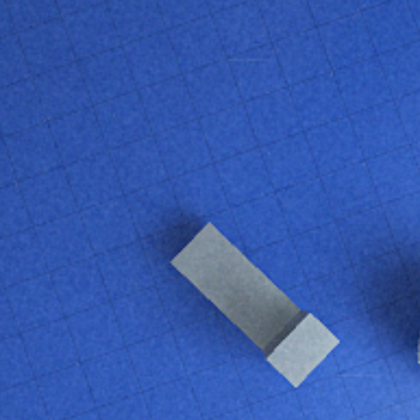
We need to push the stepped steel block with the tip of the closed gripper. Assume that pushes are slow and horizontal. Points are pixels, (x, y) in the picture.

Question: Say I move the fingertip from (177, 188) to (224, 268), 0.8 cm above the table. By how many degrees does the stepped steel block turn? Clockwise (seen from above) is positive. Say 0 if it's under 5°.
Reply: 0
